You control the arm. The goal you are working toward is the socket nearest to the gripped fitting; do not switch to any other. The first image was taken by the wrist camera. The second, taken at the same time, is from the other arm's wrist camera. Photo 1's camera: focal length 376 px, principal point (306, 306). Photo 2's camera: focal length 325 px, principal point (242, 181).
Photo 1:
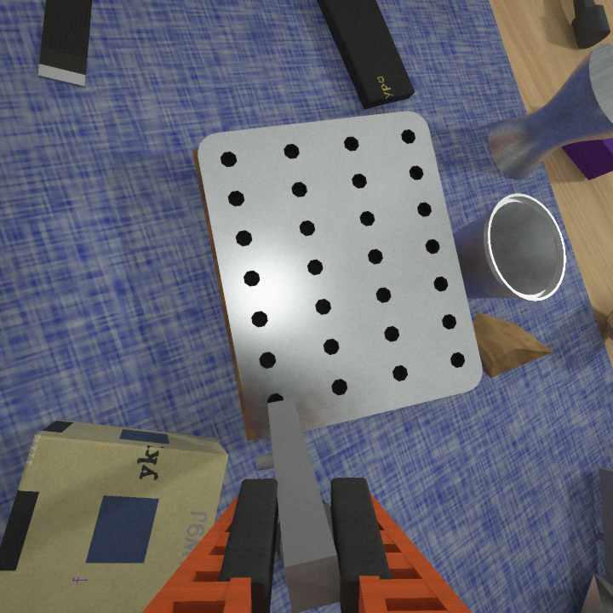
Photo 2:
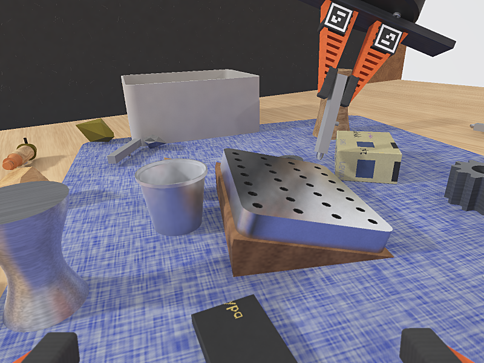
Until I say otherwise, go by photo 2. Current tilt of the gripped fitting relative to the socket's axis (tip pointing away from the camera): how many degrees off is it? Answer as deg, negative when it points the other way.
-12
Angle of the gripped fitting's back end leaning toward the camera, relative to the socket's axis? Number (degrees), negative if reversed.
-12
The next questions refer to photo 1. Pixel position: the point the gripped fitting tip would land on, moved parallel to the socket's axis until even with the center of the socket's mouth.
(279, 402)
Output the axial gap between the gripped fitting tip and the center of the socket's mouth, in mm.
6.5
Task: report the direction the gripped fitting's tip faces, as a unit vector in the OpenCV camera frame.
[-0.14, -0.14, 0.98]
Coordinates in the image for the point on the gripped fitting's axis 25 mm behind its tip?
(288, 448)
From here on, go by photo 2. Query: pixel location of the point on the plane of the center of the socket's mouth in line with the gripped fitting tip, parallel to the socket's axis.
(316, 167)
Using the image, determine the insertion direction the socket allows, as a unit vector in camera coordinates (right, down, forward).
[-0.22, 0.91, 0.35]
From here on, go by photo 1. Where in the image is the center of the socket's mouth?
(275, 401)
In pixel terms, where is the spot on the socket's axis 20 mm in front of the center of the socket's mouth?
(280, 414)
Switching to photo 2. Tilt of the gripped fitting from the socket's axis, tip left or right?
Right
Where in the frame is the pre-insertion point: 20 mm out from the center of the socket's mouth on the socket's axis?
(326, 142)
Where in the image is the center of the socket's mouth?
(317, 167)
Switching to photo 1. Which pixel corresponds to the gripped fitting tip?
(280, 406)
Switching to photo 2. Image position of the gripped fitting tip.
(318, 159)
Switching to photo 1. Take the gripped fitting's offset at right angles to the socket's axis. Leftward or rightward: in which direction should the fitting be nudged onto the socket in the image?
Leftward
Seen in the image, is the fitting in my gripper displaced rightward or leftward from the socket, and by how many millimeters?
Rightward, 1.2 mm
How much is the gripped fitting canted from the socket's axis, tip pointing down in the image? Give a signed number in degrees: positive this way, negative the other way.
-13
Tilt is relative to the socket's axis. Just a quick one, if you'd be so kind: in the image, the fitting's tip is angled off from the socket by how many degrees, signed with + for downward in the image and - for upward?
-13°
